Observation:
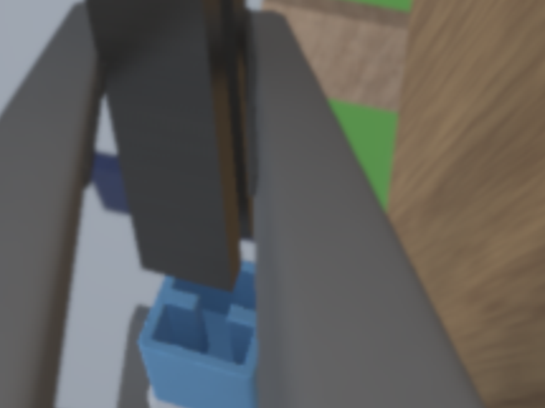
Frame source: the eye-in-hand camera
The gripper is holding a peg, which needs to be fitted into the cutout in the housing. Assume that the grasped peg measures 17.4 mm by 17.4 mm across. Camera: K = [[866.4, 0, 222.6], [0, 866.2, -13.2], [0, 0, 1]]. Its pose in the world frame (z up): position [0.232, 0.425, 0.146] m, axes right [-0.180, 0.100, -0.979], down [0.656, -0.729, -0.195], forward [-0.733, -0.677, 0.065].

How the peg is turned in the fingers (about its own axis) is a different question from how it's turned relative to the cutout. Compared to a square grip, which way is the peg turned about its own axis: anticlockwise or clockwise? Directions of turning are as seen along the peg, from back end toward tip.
Clockwise
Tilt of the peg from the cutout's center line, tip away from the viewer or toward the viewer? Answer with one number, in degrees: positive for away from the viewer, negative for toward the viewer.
-3
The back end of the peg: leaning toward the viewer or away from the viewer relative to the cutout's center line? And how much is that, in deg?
Away, 3°
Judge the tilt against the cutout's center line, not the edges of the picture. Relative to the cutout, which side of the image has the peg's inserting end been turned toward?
Left
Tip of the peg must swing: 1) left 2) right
2
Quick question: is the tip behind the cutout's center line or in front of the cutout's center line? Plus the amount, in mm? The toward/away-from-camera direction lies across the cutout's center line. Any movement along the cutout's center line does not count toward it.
0 mm
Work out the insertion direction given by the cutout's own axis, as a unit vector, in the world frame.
[0.00, -0.98, -0.19]
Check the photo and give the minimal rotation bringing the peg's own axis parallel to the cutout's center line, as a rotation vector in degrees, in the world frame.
[0, 1, -3]
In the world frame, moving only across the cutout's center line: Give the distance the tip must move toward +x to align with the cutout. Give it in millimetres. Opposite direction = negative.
1
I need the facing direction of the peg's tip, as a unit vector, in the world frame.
[0.06, -0.98, -0.18]
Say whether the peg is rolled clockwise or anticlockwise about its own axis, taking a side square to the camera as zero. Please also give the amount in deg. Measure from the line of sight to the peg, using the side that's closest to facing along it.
Clockwise, 26°
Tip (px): (202,241)
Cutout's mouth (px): (212,306)
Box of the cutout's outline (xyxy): [155, 254, 268, 364]
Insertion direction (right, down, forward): [0.08, 0.75, 0.65]
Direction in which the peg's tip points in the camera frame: [0.07, 0.79, 0.61]
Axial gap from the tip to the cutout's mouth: 23 mm
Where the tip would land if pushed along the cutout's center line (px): (213,304)
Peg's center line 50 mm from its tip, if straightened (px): (168,52)
